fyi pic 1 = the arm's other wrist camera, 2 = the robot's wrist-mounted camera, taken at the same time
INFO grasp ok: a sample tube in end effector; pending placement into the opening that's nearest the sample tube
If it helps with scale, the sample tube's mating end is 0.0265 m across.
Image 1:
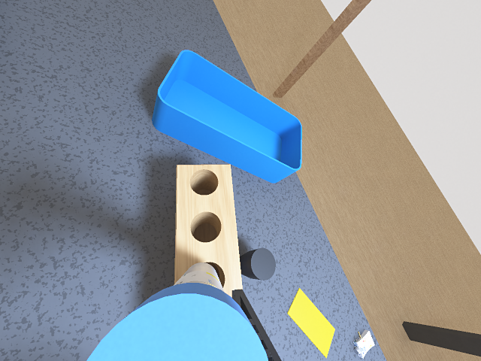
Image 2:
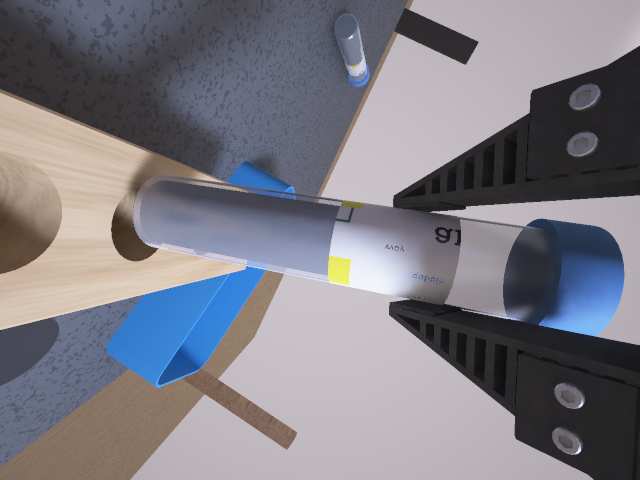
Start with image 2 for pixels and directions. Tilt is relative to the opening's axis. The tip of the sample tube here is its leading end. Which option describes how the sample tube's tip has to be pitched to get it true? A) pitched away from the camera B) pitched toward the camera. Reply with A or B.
B
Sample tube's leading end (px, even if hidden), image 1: (200, 280)
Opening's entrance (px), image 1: (208, 280)
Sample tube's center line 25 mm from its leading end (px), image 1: (199, 286)
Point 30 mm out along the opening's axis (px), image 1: (209, 283)
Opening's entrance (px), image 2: (143, 224)
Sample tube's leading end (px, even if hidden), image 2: (160, 211)
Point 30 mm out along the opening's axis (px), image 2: (219, 240)
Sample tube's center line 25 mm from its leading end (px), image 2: (222, 221)
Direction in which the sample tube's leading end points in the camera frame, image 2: [-0.97, -0.17, 0.20]
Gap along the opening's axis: 5 mm
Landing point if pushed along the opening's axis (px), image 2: (147, 208)
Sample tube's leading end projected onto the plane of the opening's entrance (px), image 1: (200, 280)
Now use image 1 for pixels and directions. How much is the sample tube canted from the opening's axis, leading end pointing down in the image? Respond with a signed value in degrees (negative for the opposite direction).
-4
